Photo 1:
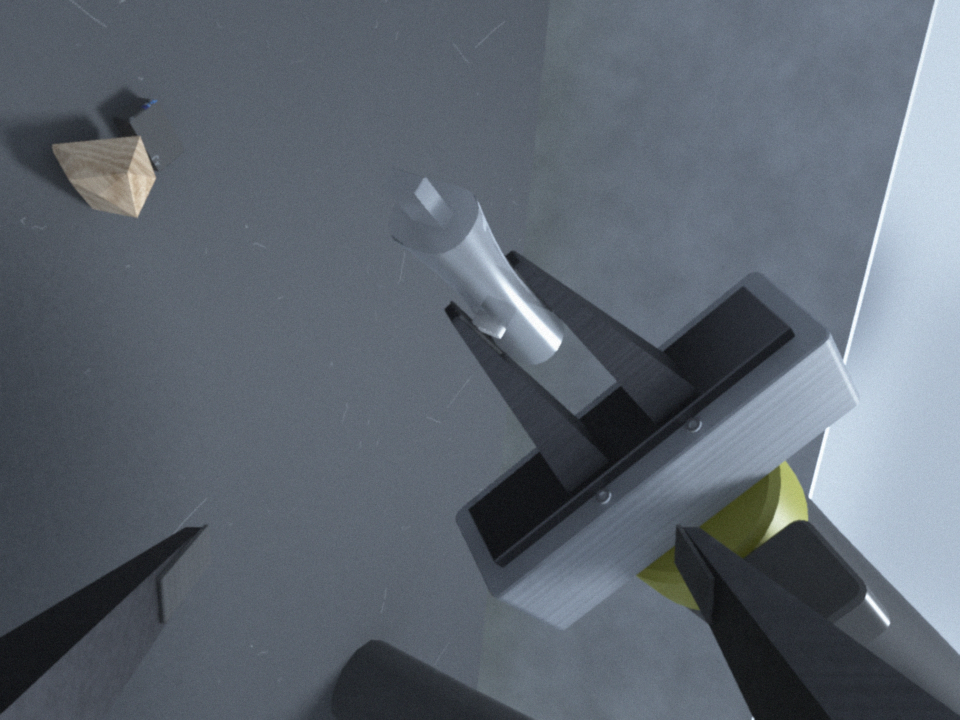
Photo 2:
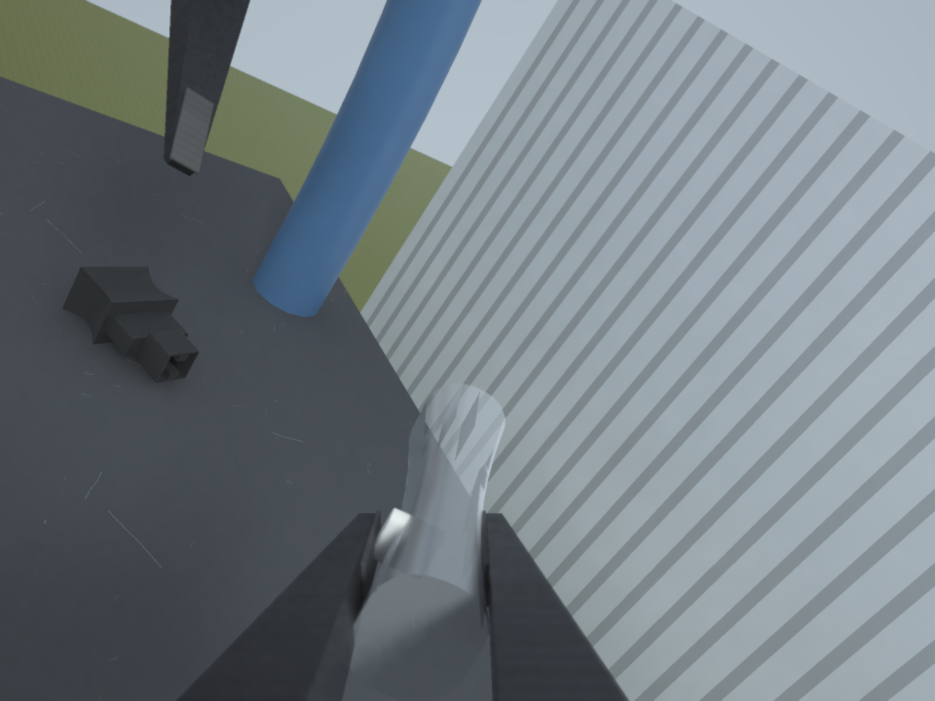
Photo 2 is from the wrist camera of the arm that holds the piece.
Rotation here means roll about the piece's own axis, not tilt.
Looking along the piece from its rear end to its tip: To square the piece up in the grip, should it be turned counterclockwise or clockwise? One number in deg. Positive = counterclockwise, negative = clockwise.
26
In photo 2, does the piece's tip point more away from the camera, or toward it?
away
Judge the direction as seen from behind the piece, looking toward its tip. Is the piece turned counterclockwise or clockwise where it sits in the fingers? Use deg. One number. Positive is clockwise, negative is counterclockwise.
26
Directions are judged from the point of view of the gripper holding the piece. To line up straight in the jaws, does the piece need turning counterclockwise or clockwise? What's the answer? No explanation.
counterclockwise
